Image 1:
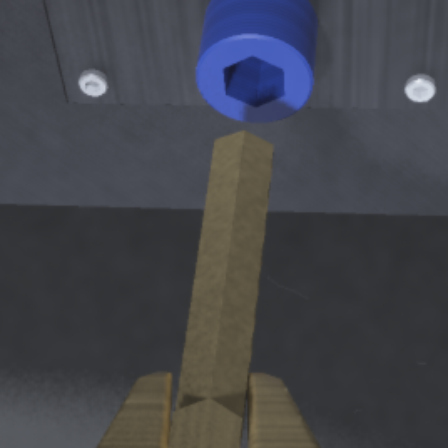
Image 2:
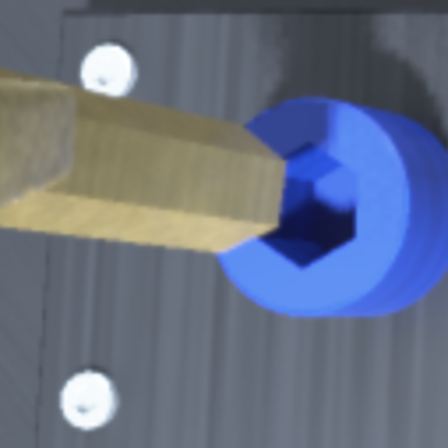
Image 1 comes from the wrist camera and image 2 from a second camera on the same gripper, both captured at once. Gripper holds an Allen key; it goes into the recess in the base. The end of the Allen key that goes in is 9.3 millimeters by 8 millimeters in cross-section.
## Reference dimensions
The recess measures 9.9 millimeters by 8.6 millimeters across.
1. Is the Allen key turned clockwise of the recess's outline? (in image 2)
Yes.

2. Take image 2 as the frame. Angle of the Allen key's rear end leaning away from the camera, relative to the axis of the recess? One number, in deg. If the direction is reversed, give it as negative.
0

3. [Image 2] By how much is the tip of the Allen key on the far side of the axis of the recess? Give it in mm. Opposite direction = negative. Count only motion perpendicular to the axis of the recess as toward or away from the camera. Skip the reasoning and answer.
0
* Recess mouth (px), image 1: (254, 82)
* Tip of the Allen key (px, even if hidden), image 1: (244, 150)
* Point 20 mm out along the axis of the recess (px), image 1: (241, 186)
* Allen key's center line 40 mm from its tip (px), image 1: (212, 398)
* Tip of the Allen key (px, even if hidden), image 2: (234, 189)
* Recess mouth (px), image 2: (305, 205)
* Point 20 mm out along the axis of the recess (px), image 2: (183, 191)
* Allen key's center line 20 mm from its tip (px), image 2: (97, 164)
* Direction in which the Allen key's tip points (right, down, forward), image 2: [0.22, 0.14, 0.96]
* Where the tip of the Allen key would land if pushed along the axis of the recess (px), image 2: (309, 198)
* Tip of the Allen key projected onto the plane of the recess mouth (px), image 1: (252, 85)
